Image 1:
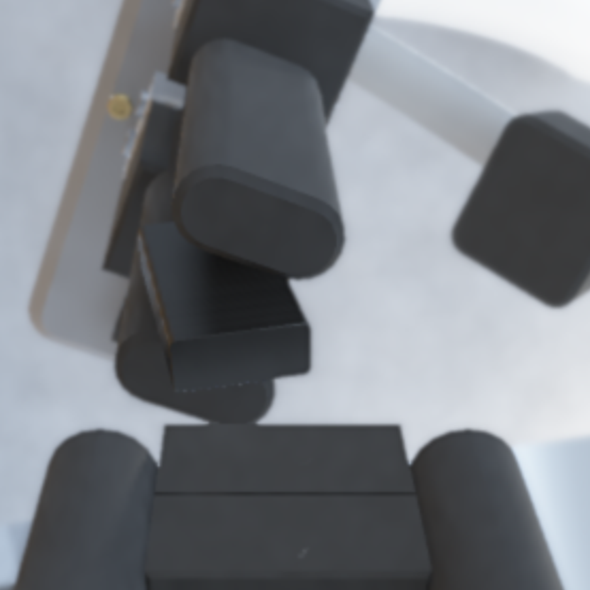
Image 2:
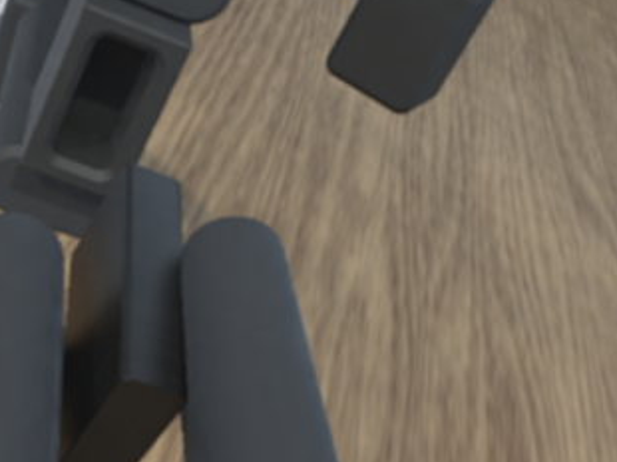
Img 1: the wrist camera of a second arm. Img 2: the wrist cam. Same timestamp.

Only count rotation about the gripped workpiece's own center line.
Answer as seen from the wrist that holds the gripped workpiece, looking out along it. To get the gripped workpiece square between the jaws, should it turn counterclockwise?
Yes

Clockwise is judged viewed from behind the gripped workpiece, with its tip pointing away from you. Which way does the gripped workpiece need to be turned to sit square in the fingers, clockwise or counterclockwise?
Counterclockwise

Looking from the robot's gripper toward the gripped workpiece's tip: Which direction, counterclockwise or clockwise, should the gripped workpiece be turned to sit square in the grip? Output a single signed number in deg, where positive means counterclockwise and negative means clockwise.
23
